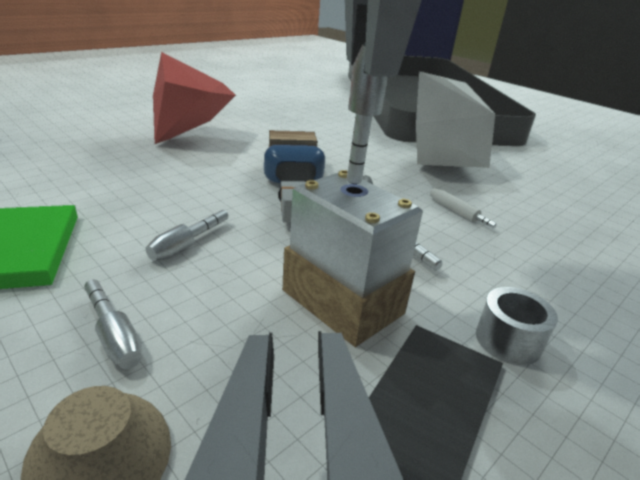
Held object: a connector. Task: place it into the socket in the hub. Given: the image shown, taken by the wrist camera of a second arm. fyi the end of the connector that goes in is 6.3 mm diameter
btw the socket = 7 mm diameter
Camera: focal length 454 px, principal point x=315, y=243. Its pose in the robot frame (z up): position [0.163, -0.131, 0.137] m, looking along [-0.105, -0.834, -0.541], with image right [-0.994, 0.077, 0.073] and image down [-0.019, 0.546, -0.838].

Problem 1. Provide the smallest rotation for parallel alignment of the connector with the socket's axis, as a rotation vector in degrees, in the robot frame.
[2, 1, 0]
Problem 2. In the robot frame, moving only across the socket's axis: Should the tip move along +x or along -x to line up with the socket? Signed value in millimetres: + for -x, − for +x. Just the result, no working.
0.3
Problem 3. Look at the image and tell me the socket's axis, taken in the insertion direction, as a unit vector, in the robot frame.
[0.00, 0.00, -1.00]
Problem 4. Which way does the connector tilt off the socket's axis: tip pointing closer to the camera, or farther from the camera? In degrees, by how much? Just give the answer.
farther, 2°
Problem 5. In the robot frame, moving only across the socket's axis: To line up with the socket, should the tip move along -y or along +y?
+y
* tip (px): x=354, y=181
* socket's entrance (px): x=354, y=190
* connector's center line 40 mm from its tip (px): x=368, y=82
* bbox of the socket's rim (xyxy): [345, 186, 362, 194]
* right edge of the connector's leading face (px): x=359, y=182
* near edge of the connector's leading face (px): x=353, y=184
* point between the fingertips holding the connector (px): x=370, y=69
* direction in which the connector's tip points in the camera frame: [-0.09, 0.81, 0.57]
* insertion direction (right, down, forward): [-0.07, 0.84, 0.54]
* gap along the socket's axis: 3.1 mm
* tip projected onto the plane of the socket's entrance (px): x=353, y=188
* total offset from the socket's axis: 1.7 mm
